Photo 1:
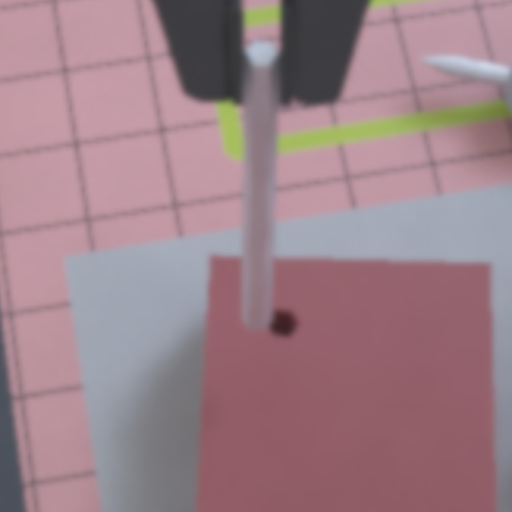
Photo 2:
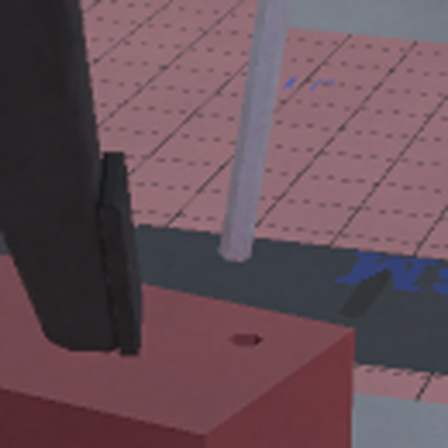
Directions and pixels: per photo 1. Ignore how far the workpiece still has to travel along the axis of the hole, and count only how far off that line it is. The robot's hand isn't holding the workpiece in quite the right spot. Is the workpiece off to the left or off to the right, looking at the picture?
It's off to the left.

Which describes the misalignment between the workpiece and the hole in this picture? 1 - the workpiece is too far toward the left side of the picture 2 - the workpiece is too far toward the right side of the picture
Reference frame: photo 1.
1

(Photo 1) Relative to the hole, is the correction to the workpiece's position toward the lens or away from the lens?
Away from the lens

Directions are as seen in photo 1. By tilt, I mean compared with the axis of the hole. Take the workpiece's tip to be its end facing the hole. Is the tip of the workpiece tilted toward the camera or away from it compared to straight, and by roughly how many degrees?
Toward the camera, 9°

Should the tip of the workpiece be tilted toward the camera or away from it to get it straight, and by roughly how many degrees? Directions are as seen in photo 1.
Away from the camera, 9°
